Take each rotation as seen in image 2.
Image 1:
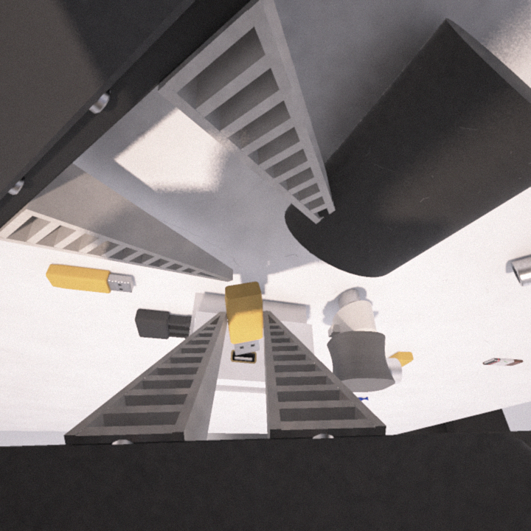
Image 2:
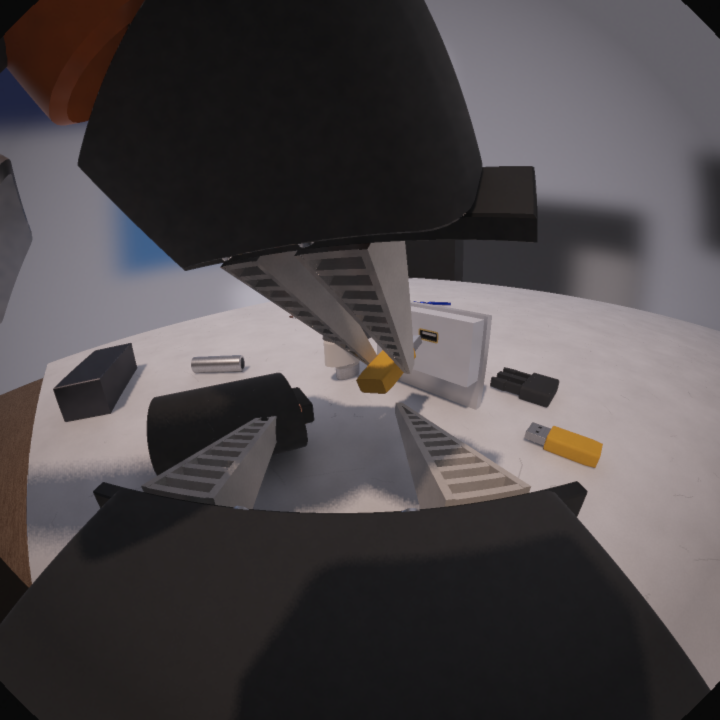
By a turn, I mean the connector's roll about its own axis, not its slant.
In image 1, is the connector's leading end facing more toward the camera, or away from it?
away

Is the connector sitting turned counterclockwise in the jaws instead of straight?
yes

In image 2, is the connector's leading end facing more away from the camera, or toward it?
away
